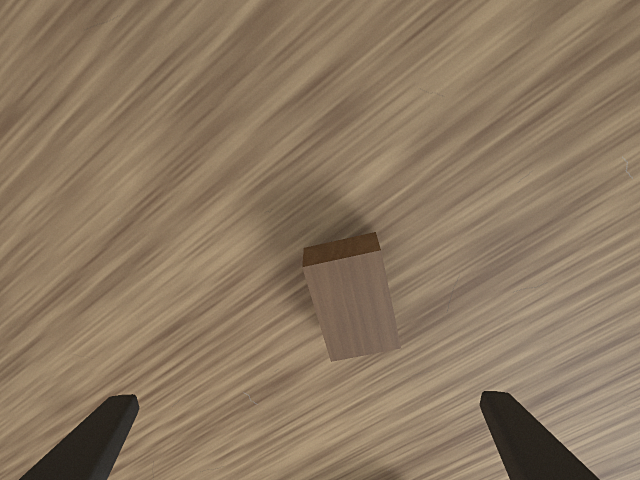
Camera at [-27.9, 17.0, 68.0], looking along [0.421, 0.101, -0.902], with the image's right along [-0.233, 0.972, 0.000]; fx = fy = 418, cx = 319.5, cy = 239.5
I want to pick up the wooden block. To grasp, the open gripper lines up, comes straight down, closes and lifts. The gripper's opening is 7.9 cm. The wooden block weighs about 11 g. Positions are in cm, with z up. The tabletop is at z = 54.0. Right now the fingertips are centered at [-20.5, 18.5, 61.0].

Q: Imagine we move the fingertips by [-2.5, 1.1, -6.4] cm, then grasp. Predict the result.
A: The fingers miss it, and close on air.

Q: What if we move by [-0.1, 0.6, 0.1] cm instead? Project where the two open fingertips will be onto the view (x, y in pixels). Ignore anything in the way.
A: [165, 407] and [508, 404]

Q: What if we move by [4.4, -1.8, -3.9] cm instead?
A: [123, 395] and [346, 393]
